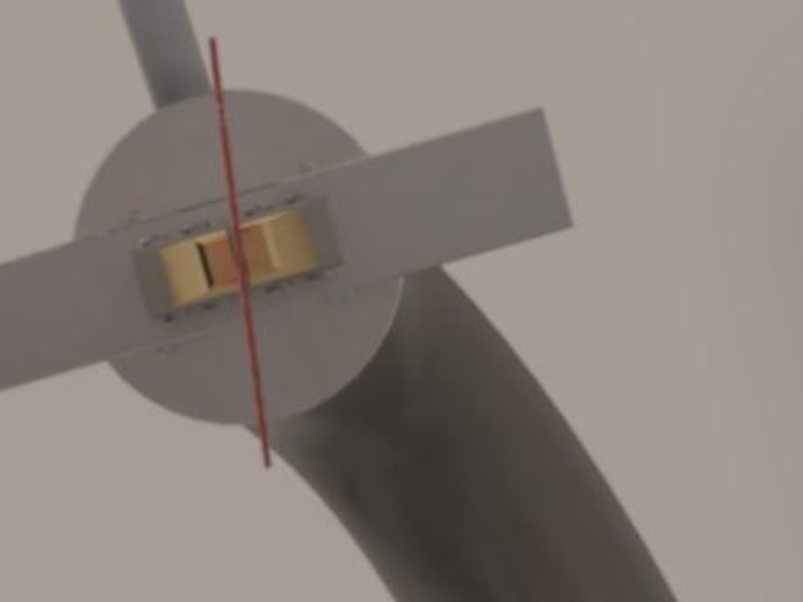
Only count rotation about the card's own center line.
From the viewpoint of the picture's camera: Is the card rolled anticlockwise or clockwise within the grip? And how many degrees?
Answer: clockwise, 8.3°
